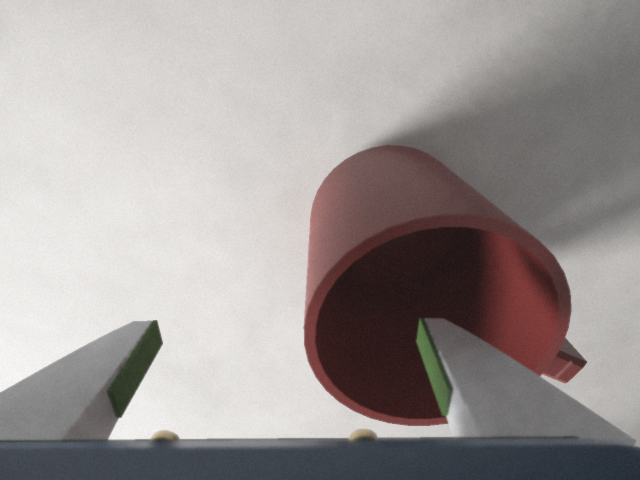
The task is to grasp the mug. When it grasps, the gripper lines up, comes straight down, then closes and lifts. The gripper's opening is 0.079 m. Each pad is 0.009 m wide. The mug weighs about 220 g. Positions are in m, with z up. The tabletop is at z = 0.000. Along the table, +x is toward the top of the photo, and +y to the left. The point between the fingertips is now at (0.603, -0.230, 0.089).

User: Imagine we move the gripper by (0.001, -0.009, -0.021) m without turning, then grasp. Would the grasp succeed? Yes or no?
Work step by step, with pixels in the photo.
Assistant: Open fingertips: (209, 289) and (430, 288)
Their height above the table: 0.068 m
Way in: clear.
The fingers overlap it by 0.022 m from their tips.
Width at the pads: 0.003 m
Once gripped, the pads press on it head-on.
Weight: about 220 g
Center of mass: (412, 261), 0.044 m horizontally from the middle of where it's gripped
The pads can hold that.
Answer: Yes
